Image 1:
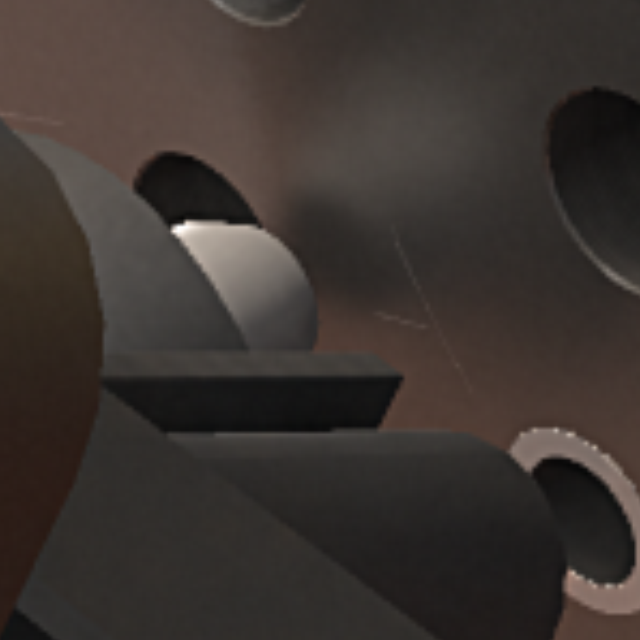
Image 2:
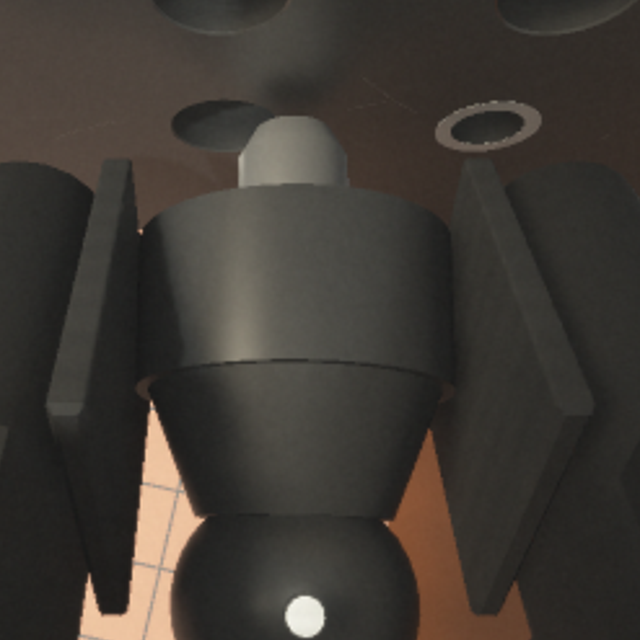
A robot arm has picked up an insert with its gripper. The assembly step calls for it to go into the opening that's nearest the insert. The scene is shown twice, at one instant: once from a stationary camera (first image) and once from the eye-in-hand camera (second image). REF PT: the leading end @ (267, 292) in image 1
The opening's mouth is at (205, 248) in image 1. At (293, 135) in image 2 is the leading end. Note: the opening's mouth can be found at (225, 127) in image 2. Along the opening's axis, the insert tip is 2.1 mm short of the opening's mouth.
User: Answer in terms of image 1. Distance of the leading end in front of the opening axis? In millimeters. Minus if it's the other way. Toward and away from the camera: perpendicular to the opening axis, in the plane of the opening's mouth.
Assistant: 6
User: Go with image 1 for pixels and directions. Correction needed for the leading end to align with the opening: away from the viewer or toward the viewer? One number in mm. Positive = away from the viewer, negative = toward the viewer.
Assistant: 6
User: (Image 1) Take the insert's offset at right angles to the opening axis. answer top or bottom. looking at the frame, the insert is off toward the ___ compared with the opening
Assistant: bottom
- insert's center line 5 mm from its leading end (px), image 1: (187, 337)
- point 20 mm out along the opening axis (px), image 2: (224, 339)
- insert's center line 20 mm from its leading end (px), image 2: (293, 356)
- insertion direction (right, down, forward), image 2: [0.00, -0.96, 0.29]
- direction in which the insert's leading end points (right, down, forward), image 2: [0.02, -0.95, 0.31]
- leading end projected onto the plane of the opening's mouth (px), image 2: (292, 113)
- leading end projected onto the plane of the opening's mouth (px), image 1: (300, 272)
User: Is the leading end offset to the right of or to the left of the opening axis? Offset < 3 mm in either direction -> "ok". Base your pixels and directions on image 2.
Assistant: right
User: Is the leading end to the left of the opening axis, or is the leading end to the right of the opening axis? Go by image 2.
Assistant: right
